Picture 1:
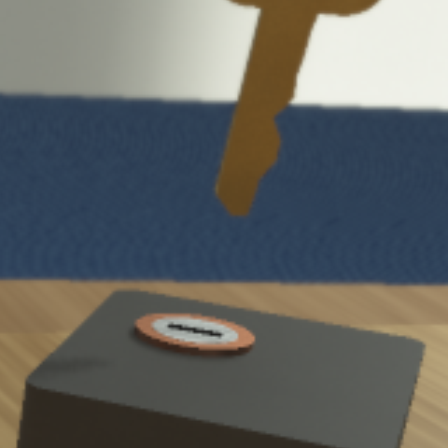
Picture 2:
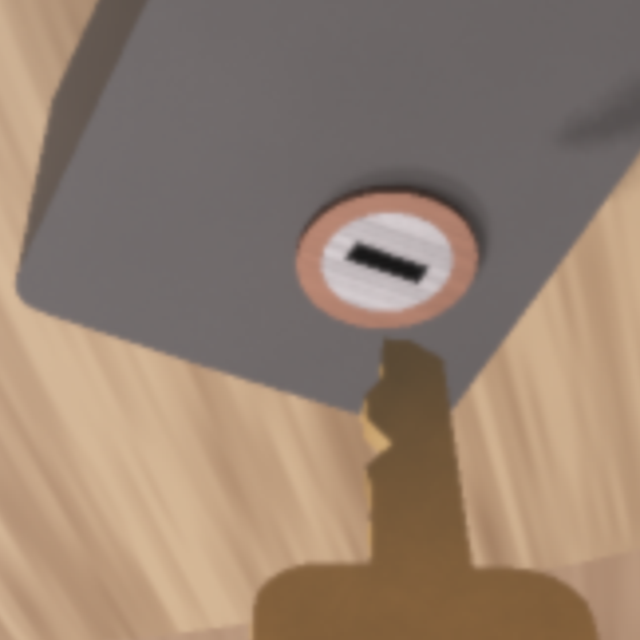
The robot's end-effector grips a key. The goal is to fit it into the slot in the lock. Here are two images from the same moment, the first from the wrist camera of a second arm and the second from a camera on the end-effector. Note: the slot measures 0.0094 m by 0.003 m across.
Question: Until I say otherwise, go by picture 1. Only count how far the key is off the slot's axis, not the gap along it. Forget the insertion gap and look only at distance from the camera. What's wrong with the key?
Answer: Too close to the camera.
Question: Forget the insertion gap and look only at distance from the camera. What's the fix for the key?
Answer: Move it away from the camera.
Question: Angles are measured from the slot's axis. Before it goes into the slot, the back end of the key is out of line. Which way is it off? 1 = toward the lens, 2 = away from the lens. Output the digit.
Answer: 1
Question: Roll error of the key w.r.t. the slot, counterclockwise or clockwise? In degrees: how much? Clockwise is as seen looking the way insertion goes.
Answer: Counterclockwise, 21°
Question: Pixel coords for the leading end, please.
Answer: (237, 212)
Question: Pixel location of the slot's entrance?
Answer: (194, 330)
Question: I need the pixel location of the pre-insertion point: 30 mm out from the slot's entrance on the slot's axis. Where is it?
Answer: (226, 156)
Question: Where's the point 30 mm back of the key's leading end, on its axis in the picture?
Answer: (286, 27)
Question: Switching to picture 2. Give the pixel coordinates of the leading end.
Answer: (395, 348)
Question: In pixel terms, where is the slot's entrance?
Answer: (387, 263)
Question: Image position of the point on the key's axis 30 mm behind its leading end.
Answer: (415, 556)
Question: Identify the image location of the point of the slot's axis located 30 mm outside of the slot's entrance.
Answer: (406, 463)
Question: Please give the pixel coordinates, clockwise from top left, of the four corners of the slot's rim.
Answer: (355, 241), (430, 266), (418, 284), (343, 259)
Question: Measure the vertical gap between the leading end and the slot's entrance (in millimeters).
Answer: 22.7 mm
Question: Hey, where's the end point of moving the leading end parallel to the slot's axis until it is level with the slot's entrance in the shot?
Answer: (382, 202)
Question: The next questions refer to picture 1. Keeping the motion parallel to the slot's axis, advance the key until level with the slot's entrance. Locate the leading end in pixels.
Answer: (212, 346)
